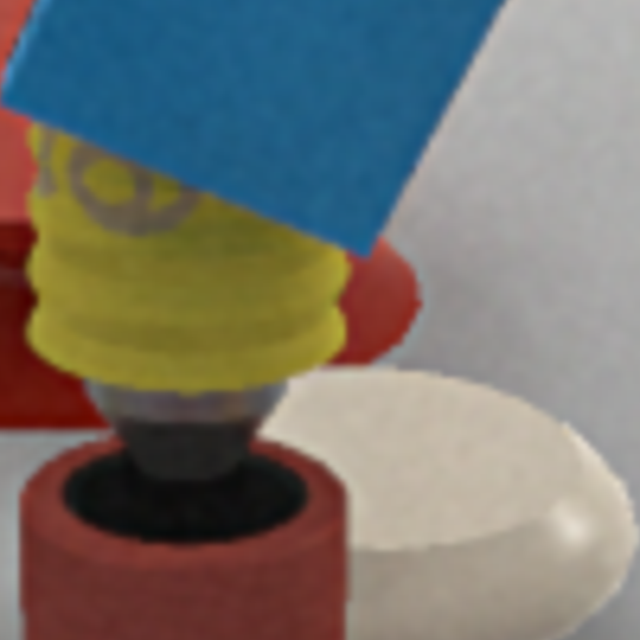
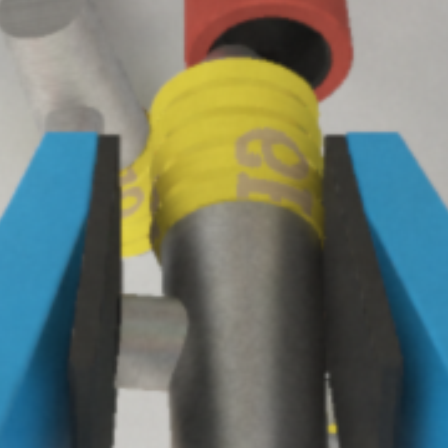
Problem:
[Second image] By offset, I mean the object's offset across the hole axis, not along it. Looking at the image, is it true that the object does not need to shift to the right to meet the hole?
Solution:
No
